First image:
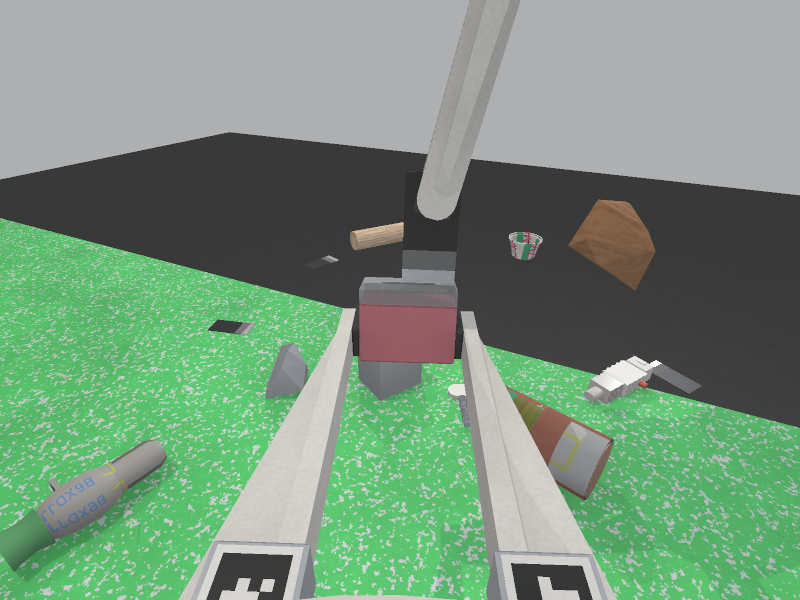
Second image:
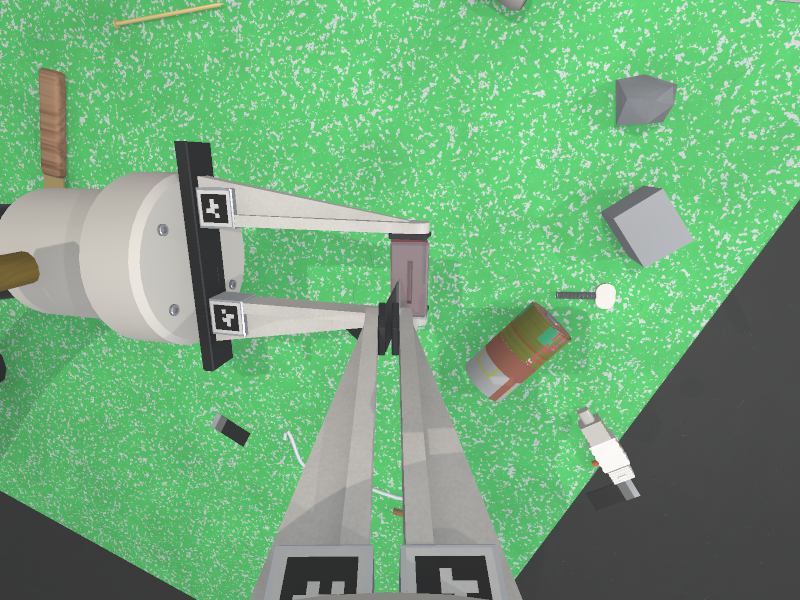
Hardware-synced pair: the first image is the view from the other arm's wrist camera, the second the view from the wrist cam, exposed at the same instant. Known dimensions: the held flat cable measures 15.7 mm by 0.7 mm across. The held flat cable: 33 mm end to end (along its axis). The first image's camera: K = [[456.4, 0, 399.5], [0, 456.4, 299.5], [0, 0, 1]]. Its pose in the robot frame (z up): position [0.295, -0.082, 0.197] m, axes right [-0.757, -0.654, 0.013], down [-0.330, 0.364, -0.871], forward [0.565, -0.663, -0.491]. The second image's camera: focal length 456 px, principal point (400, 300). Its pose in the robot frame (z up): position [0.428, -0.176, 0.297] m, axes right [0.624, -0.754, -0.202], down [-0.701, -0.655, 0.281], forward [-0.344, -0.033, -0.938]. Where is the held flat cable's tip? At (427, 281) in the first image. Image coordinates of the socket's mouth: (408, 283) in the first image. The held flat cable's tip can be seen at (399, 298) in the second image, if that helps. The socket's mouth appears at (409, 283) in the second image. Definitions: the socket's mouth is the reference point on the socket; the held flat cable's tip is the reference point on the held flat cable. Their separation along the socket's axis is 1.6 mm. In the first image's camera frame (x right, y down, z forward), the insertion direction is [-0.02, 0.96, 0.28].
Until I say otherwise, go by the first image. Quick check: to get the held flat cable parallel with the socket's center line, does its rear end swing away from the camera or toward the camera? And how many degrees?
away, 9°
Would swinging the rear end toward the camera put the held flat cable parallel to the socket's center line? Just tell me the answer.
no
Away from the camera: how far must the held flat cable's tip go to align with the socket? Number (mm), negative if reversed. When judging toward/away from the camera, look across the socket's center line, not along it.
3.7
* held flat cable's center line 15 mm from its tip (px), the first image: (430, 234)
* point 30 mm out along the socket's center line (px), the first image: (411, 184)
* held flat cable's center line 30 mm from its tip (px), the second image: (386, 326)
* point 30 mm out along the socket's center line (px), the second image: (413, 307)
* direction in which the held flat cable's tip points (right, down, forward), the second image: [0.13, -0.30, 0.95]
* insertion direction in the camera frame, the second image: [-0.02, -0.29, 0.96]
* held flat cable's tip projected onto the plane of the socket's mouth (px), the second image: (399, 297)
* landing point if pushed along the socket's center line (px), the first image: (427, 287)
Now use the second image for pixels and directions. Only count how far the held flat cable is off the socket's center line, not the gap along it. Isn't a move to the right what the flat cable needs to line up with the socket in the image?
Yes
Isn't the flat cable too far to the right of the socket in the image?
No
